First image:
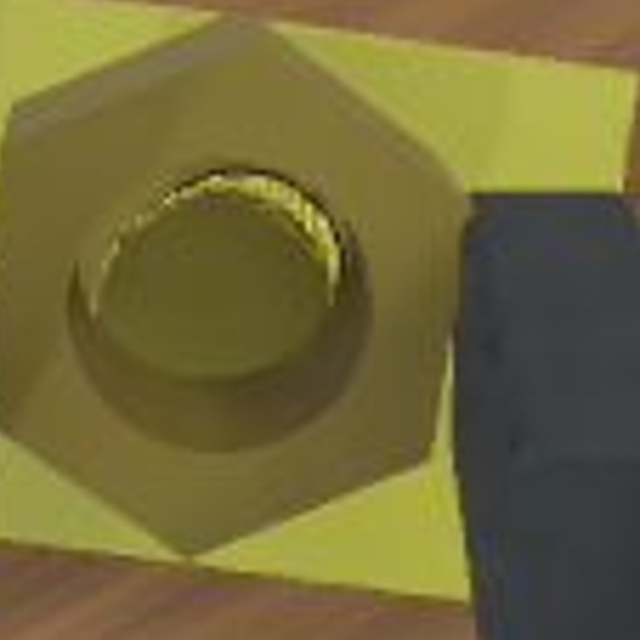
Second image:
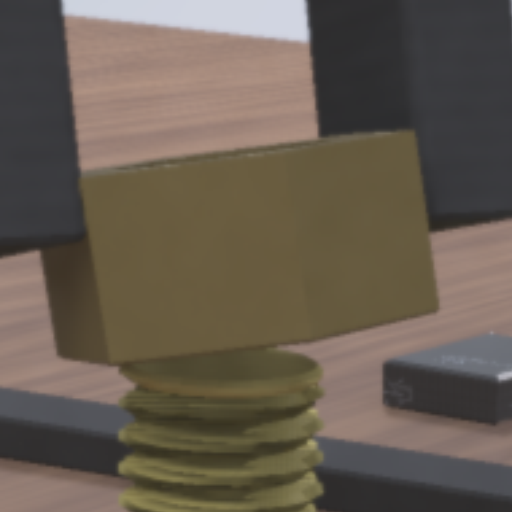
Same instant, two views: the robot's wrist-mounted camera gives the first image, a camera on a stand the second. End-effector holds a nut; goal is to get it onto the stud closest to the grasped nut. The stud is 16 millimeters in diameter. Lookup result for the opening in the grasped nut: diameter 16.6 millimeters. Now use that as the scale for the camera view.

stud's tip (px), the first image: (213, 318)
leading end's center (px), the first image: (212, 247)
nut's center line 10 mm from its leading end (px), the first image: (219, 291)
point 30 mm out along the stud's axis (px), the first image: (170, 387)
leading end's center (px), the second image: (248, 336)
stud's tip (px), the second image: (222, 361)
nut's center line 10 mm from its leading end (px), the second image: (227, 203)
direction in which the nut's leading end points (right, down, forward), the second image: [0.13, 0.97, 0.20]
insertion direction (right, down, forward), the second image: [-0.06, 0.96, 0.29]
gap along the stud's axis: 3 mm
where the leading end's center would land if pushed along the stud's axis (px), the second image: (247, 373)
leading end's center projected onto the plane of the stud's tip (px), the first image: (215, 243)
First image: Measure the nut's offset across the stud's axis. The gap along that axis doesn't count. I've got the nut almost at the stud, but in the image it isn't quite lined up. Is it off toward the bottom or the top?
top
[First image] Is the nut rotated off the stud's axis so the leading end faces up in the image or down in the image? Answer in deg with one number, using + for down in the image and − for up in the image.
-9.9
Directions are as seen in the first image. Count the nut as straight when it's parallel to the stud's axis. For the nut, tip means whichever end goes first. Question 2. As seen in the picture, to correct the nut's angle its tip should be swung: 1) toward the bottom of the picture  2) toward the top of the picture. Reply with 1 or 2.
1
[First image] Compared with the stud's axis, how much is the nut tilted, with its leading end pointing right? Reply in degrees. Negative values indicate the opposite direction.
-5.9
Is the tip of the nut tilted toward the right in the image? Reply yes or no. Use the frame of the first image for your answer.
no
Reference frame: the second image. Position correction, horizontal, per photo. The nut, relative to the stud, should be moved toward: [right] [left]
Left
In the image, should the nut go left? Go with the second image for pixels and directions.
Yes
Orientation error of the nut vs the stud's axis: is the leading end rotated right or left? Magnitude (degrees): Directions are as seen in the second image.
9.7° right
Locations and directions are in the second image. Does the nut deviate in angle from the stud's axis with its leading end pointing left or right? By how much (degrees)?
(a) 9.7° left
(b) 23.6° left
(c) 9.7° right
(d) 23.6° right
c
